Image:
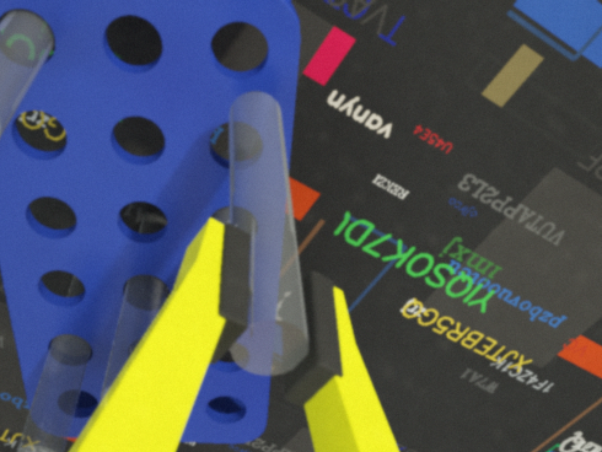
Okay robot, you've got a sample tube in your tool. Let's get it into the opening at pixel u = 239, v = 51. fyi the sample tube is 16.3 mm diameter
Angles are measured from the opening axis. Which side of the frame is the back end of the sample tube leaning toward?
Right
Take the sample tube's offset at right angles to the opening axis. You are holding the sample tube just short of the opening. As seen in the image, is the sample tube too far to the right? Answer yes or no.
Yes
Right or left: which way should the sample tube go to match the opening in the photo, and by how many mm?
Left, 5.9 mm
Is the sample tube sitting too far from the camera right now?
Yes
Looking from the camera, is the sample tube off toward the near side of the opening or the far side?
Far side
